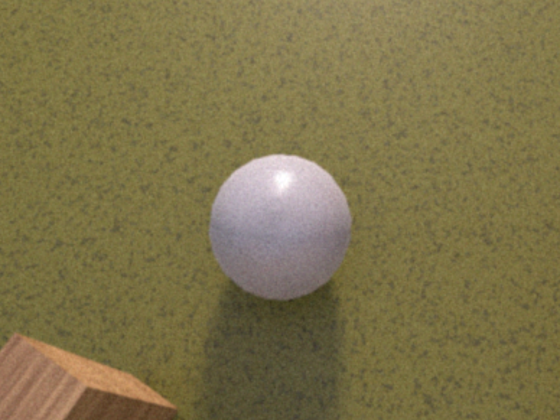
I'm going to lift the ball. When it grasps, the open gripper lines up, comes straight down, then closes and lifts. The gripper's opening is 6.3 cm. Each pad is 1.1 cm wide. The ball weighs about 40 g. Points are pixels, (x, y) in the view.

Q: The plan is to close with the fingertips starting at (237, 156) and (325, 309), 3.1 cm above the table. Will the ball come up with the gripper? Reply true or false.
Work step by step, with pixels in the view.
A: Way in: clear.
The fingers overlap it by 1.9 cm from their tips.
Width at the pads: 4.7 cm
Once gripped, the pads press on it about 10° from head-on.
Weight: about 40 g
Center of mass: (280, 225), 0.2 cm horizontally from the middle of where it's gripped
The pads can hold that.
Answer: true
